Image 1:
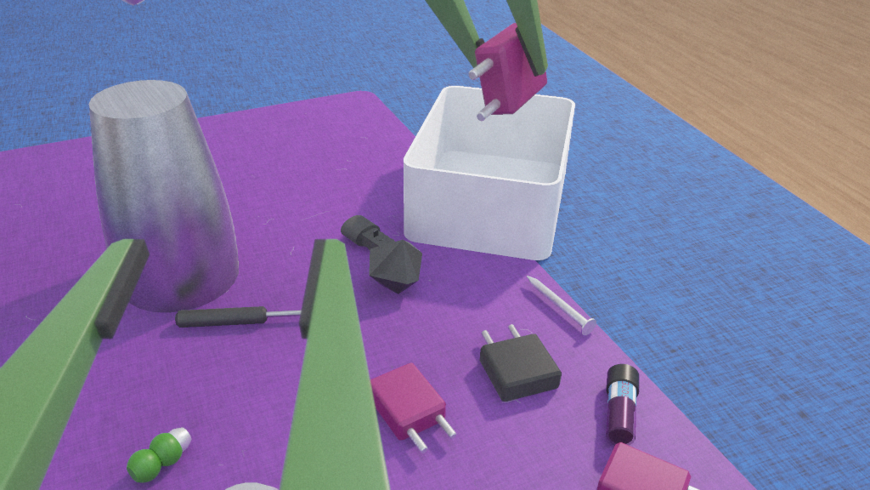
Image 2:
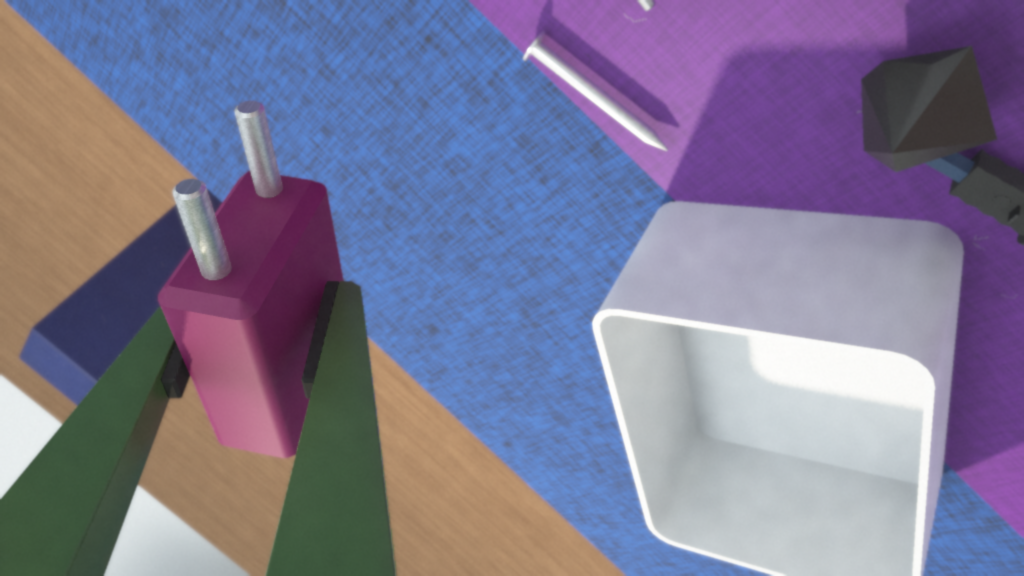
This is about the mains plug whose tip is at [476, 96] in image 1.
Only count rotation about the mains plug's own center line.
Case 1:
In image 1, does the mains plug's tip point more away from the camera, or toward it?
Toward
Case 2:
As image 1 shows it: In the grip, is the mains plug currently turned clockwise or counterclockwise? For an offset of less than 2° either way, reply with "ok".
Clockwise
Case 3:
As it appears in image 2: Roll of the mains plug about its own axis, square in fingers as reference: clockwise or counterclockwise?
Clockwise
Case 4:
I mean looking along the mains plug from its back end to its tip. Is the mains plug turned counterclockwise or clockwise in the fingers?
Counterclockwise
